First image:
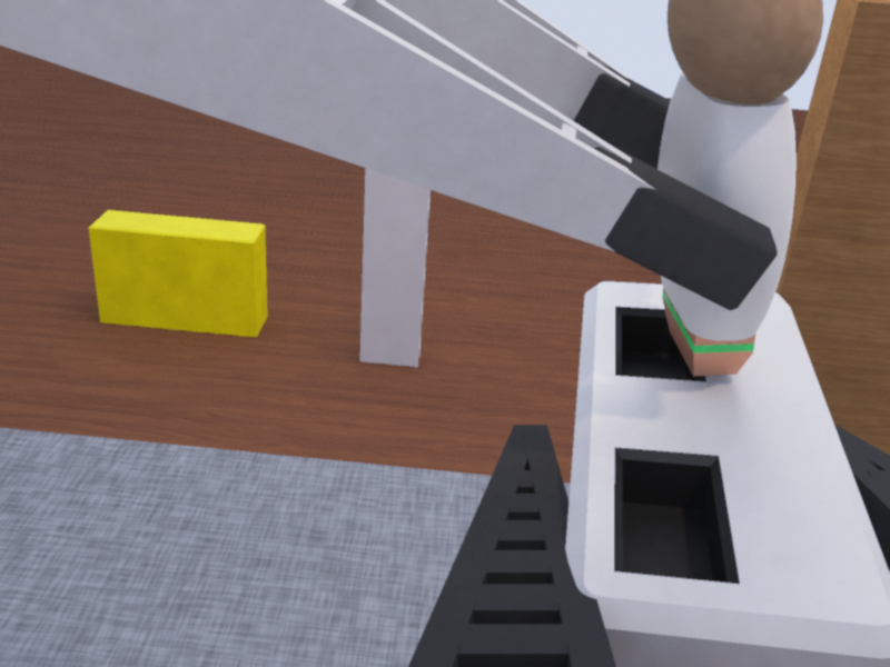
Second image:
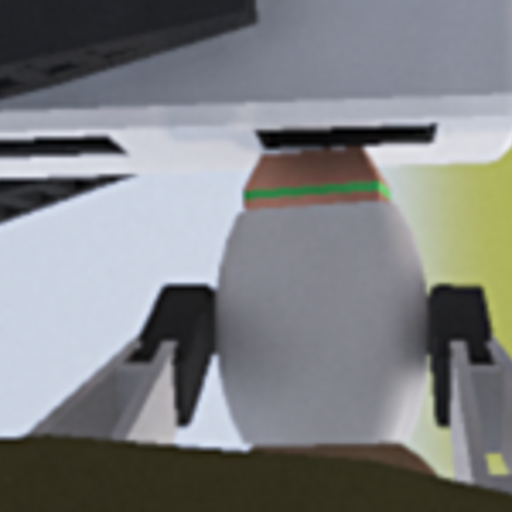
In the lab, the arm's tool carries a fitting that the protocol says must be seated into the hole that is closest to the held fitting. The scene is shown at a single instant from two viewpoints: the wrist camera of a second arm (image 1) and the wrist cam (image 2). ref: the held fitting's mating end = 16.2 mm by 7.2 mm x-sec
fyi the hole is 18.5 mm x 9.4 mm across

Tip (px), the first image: (701, 352)
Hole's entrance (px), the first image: (657, 341)
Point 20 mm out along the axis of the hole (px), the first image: (672, 199)
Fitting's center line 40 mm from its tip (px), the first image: (738, 31)
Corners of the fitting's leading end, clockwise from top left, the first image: (669, 331), (709, 330), (736, 374), (693, 376)
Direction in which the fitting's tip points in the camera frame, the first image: [0.03, 0.89, 0.46]
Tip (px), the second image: (316, 154)
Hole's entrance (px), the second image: (347, 137)
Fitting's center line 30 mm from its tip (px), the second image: (324, 407)
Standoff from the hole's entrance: 0.8 mm
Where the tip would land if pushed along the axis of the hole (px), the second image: (316, 147)
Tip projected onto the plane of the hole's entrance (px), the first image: (700, 357)
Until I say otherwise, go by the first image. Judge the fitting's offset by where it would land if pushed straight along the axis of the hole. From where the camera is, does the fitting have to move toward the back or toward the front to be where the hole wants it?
back
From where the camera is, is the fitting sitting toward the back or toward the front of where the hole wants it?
front
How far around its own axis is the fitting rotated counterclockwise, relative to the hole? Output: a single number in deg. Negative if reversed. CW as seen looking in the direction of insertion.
11
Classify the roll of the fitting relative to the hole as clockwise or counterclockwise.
Counterclockwise
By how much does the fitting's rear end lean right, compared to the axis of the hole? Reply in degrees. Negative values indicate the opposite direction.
-1
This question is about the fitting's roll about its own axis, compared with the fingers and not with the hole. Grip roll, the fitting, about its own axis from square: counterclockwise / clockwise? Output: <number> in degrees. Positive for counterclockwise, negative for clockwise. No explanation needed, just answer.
11
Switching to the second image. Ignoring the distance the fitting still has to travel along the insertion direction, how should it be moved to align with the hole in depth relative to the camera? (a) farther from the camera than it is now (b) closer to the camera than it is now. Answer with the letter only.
b
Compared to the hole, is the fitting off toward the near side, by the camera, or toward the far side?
Toward the far side, 5.6 mm.
